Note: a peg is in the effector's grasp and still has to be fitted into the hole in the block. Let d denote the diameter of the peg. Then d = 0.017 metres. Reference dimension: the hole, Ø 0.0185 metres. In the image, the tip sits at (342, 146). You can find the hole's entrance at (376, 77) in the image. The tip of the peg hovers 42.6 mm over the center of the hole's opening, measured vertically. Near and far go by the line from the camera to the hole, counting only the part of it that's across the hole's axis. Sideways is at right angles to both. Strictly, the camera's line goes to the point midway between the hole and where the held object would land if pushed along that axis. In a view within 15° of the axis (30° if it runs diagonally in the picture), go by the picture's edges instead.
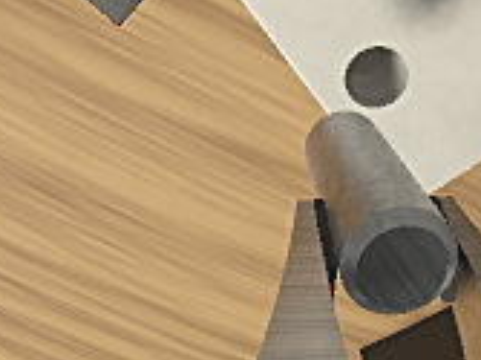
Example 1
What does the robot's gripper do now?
Swing the peg's back end 4 degrees to the left and 9 degrees further from the camera, pivoting on its tip. Move the peg 14.3 mm to the right and 7.0 mm further from the camera. Then slide it straight in.
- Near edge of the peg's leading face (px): (330, 120)
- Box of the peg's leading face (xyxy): [313, 117, 371, 174]
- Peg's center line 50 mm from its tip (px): (390, 242)
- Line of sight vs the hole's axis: 24 degrees
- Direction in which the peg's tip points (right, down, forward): [0.01, -0.16, 0.99]
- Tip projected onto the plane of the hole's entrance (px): (320, 77)
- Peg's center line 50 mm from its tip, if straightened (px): (386, 291)
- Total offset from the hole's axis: 16.0 mm
